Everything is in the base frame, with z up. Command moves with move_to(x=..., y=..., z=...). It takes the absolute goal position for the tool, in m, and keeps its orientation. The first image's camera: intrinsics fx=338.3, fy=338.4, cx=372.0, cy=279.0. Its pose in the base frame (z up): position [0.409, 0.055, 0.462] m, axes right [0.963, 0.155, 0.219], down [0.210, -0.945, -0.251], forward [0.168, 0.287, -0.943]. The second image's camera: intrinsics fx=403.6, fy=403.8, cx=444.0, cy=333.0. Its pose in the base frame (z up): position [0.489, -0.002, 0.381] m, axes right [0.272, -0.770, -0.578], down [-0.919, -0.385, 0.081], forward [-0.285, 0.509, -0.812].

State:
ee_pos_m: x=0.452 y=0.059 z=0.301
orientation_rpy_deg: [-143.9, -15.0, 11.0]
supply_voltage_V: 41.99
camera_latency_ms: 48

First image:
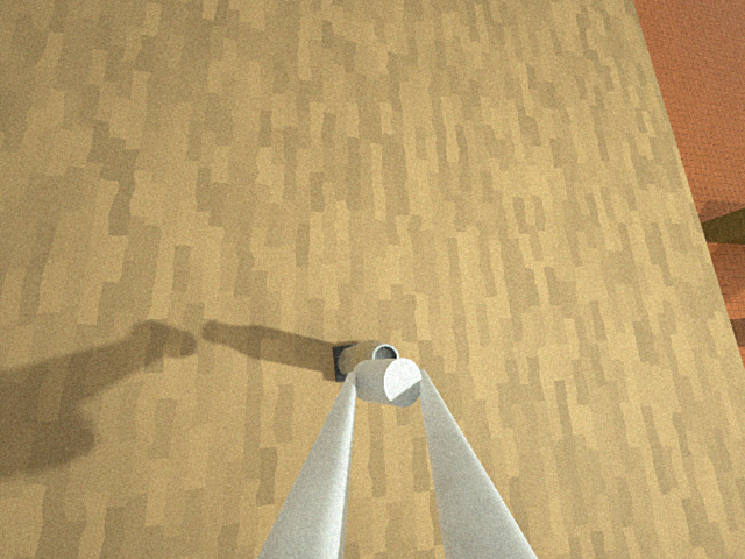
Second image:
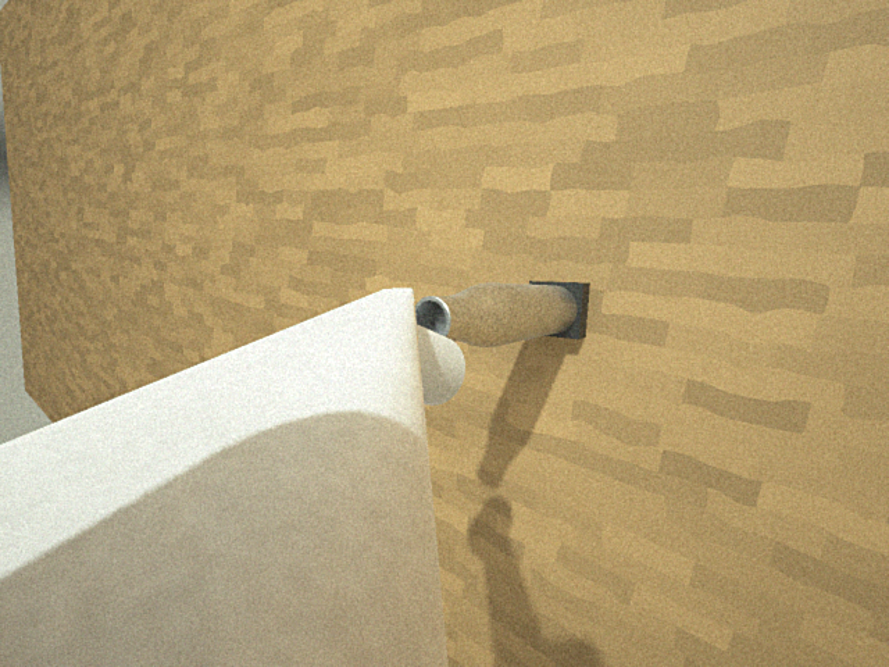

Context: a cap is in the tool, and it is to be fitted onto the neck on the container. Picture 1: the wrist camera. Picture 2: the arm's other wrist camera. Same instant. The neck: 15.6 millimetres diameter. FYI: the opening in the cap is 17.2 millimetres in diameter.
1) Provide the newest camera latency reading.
48 ms

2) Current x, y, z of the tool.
x=0.452 y=0.059 z=0.301
